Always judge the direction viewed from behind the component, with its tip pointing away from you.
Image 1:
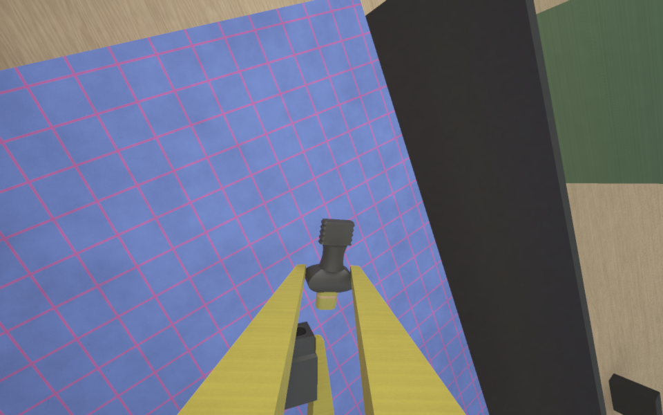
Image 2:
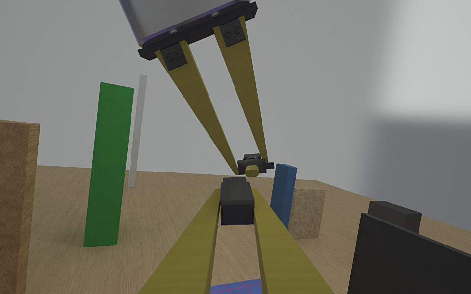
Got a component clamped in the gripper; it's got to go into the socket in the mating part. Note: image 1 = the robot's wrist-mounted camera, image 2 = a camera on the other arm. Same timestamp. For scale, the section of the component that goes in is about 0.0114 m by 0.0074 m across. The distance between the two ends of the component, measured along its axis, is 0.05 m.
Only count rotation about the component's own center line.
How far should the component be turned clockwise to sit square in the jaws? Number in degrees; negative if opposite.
+15.7

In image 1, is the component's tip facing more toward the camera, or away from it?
away
